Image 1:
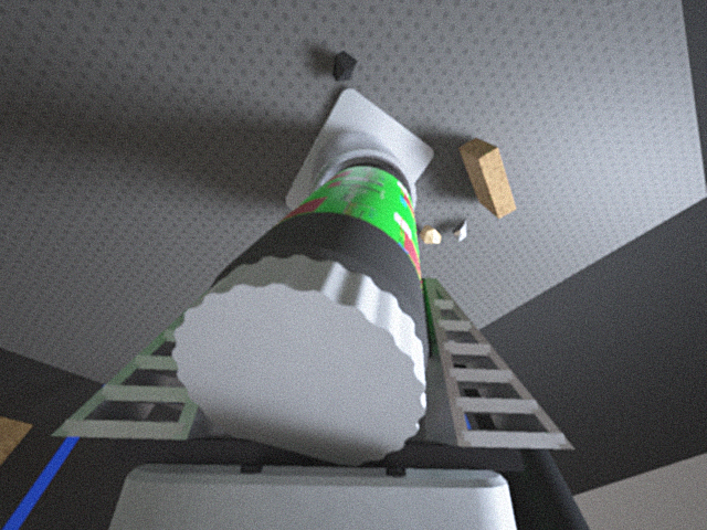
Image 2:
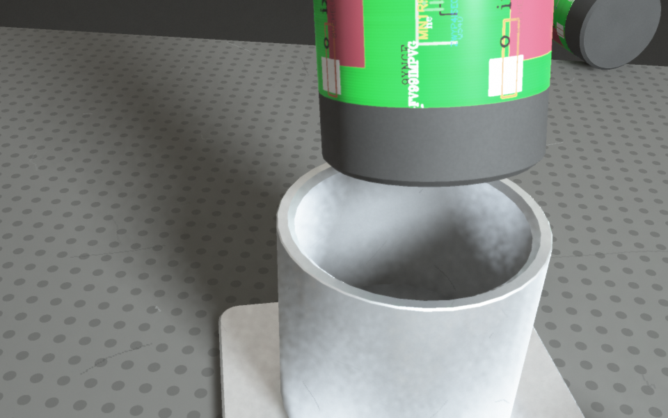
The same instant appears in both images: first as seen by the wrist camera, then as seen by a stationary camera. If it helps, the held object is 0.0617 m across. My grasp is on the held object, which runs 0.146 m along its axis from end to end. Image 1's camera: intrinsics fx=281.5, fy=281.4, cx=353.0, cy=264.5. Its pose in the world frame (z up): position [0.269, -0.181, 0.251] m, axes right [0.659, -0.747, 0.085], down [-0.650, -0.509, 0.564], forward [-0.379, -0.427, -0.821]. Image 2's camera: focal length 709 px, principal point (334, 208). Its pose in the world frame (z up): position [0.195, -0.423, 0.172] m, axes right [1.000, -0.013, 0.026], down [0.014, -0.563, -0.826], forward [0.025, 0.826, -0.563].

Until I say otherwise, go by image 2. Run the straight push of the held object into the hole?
No. Swing the held object's back end 7 deg right and 14 deg closer to the camera, pivoting on its leading end. Move the held object 3 mm left and 4 mm closer to the camera. Then guide it straight in.
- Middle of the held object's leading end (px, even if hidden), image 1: (366, 209)
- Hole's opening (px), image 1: (363, 205)
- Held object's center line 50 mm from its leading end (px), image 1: (355, 236)
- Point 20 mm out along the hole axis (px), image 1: (366, 216)
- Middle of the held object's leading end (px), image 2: (431, 155)
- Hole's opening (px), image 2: (412, 216)
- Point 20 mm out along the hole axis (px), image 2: (419, 157)
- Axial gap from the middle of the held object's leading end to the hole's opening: 19 mm
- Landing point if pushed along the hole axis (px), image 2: (424, 211)
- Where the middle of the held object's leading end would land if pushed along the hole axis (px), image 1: (363, 199)
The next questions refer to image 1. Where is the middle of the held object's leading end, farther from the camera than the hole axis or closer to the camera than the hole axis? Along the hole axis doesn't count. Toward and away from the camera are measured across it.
Closer
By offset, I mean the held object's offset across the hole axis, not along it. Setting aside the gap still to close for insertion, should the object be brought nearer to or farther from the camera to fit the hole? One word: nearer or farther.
farther
